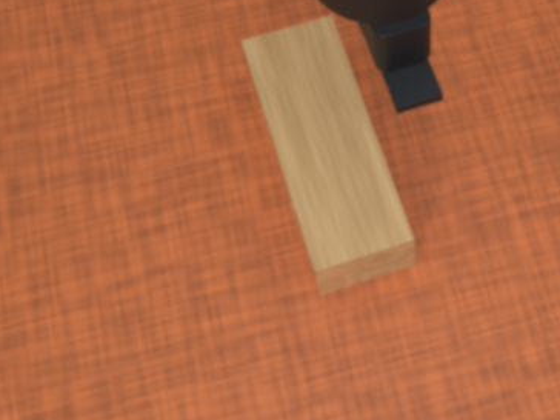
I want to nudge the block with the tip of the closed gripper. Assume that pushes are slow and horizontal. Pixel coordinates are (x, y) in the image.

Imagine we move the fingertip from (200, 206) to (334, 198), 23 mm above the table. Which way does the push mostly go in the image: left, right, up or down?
right

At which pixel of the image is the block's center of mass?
(326, 150)

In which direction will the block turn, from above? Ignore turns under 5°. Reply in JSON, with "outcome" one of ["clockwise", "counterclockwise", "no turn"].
{"outcome": "counterclockwise"}
